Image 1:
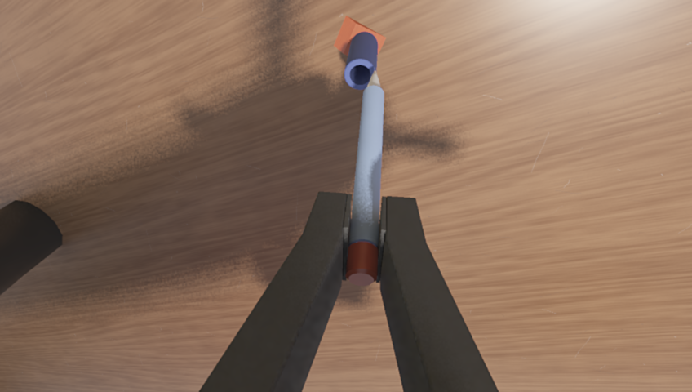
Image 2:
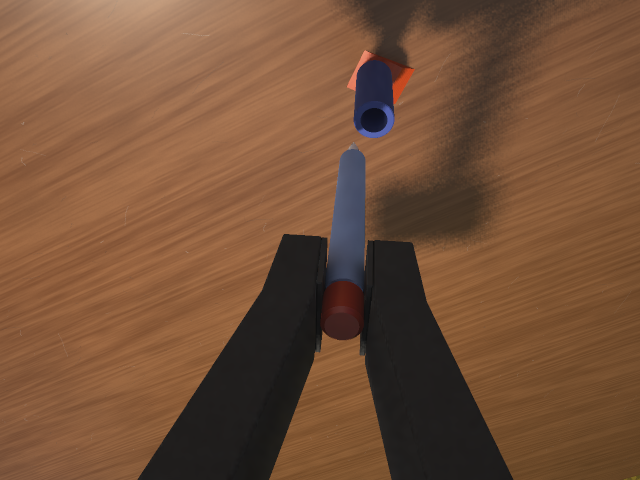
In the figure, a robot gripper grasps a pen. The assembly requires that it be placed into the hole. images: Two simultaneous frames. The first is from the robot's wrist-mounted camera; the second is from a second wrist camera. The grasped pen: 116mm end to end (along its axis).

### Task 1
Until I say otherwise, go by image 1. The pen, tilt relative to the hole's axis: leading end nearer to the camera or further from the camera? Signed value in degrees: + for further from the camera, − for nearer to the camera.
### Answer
-9
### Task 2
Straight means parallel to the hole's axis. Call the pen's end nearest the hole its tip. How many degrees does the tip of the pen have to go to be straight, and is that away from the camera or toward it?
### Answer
9°, away from the camera
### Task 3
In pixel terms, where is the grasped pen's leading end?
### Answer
(375, 71)
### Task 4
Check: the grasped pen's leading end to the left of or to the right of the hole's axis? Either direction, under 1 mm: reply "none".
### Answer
Right
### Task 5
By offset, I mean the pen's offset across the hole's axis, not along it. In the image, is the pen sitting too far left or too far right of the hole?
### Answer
Right
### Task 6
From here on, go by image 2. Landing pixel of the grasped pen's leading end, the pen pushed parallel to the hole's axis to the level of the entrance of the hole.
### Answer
(354, 132)
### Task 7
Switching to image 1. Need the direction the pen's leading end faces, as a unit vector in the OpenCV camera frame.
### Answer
[0.08, -0.75, 0.66]
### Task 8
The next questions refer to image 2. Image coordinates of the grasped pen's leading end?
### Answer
(353, 143)
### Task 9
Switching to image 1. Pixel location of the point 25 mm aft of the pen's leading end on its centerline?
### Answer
(373, 101)
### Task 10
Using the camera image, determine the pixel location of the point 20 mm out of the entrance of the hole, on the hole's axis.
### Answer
(357, 91)
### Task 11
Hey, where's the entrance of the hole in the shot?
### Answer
(360, 75)
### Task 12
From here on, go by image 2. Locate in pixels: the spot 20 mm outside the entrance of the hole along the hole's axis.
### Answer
(373, 144)
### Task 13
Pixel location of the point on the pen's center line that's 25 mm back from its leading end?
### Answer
(352, 166)
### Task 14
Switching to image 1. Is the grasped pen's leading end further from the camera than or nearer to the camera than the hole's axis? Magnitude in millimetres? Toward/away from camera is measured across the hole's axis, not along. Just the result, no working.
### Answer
Nearer, 6 mm
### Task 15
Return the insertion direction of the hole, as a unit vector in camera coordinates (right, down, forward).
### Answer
[0.08, -0.63, 0.77]
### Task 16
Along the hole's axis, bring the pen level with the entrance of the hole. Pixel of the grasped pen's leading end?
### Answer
(375, 64)
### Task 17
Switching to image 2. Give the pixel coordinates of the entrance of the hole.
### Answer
(373, 120)
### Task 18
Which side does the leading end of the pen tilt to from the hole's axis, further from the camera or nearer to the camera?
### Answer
Further
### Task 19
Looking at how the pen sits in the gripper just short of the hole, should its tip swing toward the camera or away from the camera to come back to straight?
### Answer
Its tip should swing 9° toward the camera.
